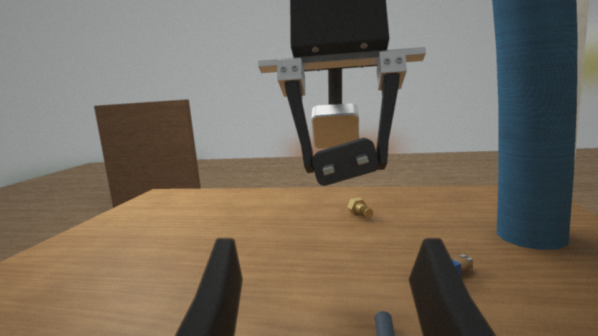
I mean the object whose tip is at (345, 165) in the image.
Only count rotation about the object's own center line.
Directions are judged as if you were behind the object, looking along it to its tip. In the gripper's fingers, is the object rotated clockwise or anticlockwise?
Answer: Clockwise
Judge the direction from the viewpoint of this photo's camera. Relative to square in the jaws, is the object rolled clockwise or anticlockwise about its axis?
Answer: Anticlockwise
